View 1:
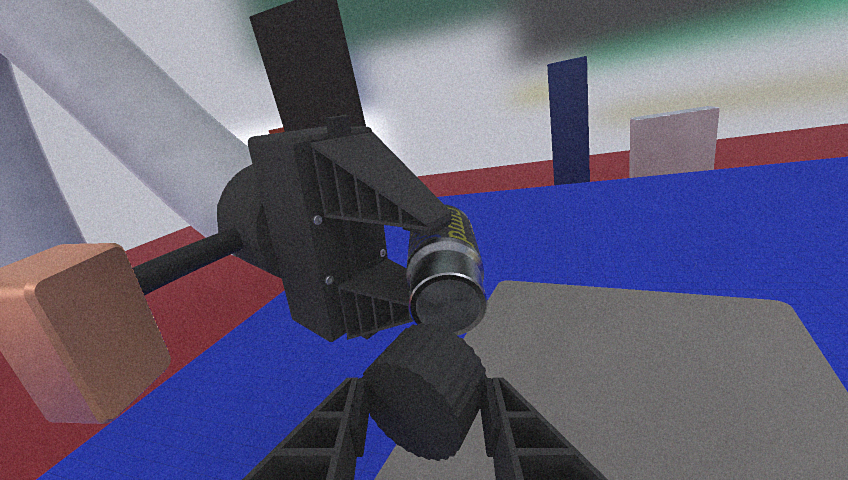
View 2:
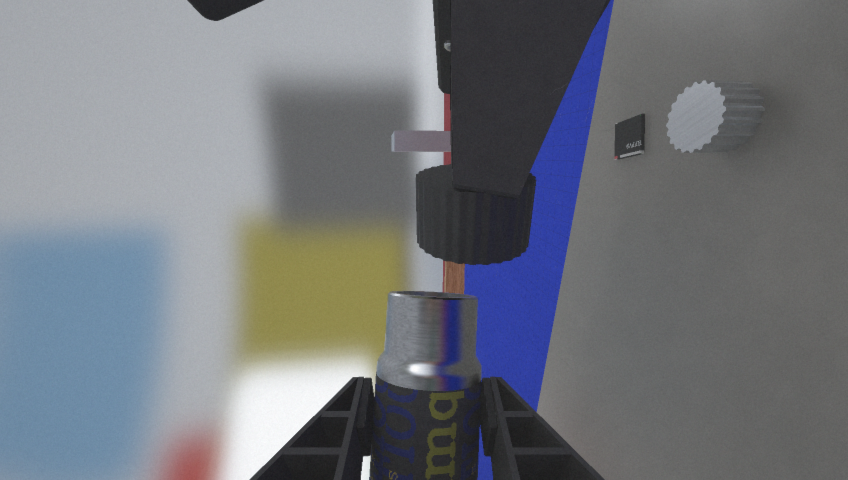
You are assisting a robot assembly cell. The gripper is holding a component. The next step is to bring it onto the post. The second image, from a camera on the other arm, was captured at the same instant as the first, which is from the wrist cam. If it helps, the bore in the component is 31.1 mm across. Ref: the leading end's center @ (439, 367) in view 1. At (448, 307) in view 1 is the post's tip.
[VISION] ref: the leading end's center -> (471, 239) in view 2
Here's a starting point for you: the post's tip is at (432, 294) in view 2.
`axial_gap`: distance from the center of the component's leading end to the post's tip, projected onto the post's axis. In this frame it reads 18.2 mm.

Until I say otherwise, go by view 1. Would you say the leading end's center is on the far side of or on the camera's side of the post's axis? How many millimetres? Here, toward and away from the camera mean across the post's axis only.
far side, 11.3 mm
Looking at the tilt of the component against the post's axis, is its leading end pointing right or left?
right
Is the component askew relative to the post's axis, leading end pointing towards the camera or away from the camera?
away
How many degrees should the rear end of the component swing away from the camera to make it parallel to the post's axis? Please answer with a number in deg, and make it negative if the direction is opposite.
4
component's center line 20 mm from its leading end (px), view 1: (408, 411)
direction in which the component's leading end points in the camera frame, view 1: [0.49, -0.36, 0.79]
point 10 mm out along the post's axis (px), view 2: (434, 263)
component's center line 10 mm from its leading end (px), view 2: (473, 209)
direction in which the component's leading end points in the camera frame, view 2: [0.01, 0.91, 0.41]
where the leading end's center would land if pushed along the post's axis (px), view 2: (469, 296)
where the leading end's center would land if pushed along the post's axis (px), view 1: (437, 331)
